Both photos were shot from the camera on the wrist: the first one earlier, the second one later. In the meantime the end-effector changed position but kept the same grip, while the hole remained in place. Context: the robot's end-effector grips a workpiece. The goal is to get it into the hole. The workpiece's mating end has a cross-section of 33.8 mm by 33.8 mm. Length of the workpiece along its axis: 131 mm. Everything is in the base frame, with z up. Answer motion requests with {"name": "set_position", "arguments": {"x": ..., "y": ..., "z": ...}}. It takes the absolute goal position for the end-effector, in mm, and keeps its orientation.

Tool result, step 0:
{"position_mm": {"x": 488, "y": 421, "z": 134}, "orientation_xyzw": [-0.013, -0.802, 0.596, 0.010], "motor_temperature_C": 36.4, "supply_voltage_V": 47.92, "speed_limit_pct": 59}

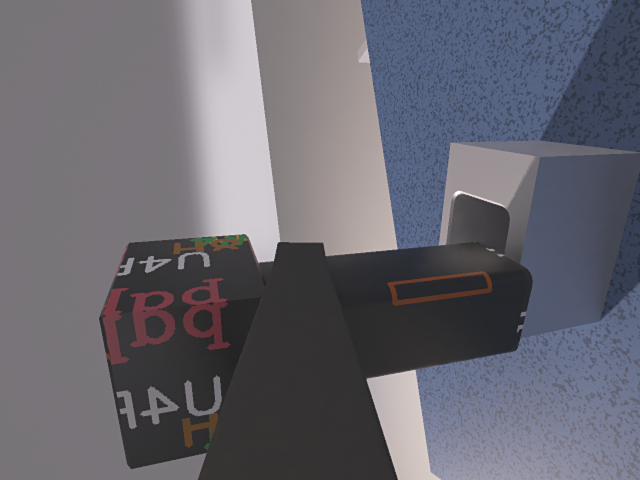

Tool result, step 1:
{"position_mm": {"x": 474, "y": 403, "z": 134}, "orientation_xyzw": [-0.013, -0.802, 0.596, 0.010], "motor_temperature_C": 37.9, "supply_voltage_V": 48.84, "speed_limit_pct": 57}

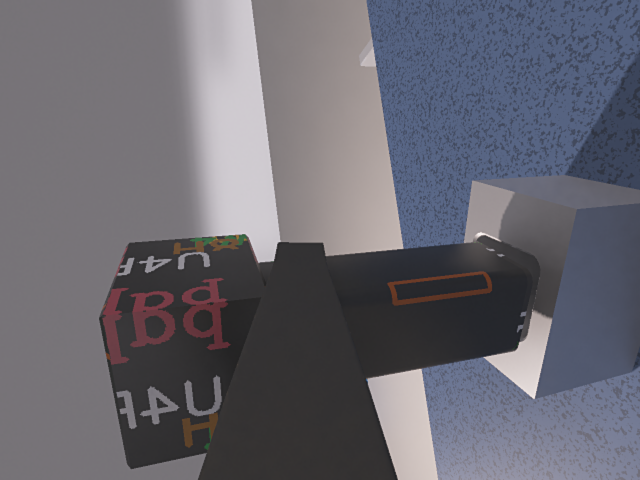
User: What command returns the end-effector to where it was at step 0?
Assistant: {"name": "set_position", "arguments": {"x": 488, "y": 421, "z": 134}}
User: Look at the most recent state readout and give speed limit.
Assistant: 57%
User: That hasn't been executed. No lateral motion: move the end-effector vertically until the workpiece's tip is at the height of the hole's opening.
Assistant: {"name": "set_position", "arguments": {"x": 474, "y": 403, "z": 127}}
